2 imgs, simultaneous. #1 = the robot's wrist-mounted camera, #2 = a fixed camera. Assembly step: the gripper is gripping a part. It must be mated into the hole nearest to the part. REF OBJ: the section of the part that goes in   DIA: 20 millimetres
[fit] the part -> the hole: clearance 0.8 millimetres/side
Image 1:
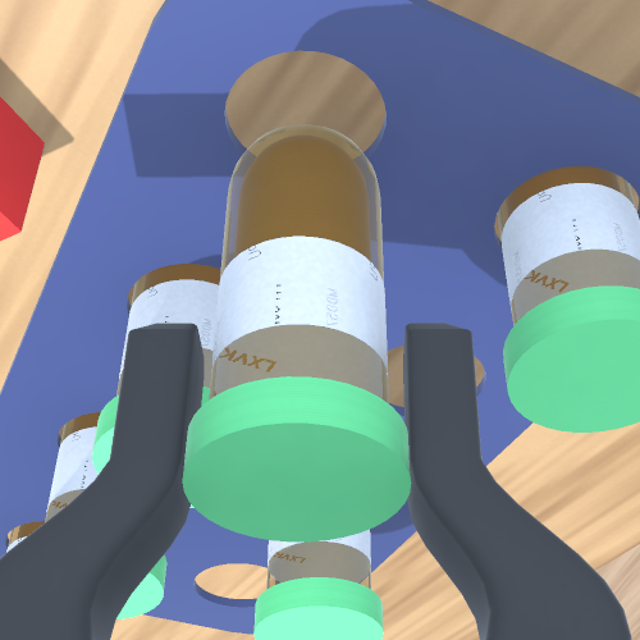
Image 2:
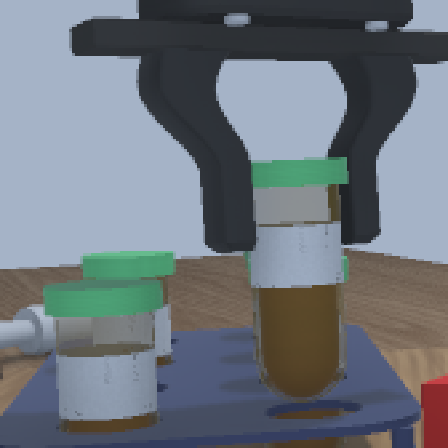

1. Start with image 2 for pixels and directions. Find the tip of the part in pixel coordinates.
[303, 401]
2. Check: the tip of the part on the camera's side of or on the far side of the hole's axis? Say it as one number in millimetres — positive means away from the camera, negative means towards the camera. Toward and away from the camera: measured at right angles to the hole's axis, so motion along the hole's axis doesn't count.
+3.9
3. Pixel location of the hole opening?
[313, 409]
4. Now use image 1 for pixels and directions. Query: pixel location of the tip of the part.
[305, 151]
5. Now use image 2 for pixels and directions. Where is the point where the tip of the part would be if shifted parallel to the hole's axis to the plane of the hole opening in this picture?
[303, 406]
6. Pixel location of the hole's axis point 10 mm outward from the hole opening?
[311, 364]
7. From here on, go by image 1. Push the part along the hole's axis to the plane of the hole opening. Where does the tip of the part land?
[305, 145]
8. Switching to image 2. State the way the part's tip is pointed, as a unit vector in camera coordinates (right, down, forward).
[0.04, 1.00, 0.05]
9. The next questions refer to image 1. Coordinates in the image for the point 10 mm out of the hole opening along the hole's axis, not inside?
[304, 168]
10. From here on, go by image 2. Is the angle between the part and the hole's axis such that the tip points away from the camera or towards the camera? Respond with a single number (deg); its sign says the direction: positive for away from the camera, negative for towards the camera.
-1
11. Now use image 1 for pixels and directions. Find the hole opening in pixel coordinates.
[305, 119]
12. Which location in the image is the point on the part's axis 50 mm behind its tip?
[297, 461]
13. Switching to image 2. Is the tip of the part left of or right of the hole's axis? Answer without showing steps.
Left
